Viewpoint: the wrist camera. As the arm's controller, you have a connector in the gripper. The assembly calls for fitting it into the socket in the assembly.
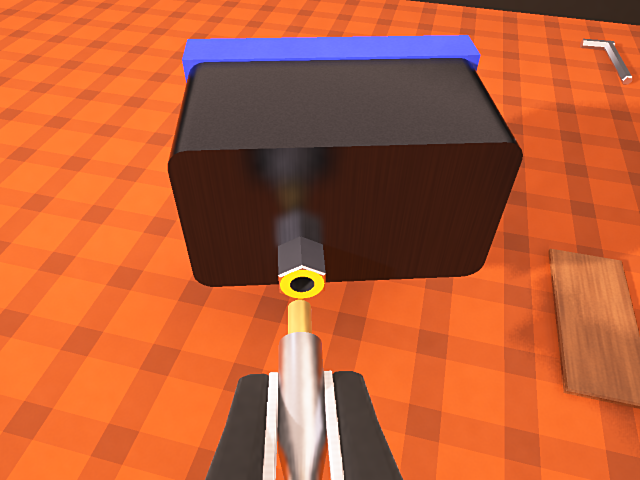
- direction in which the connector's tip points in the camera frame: [-0.05, -0.72, 0.70]
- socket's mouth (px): (302, 284)
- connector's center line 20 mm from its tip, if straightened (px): (303, 380)
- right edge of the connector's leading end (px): (307, 304)
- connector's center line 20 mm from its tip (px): (301, 380)
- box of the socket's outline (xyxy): [289, 276, 314, 292]

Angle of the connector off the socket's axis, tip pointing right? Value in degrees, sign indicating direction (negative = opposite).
1
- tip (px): (299, 304)
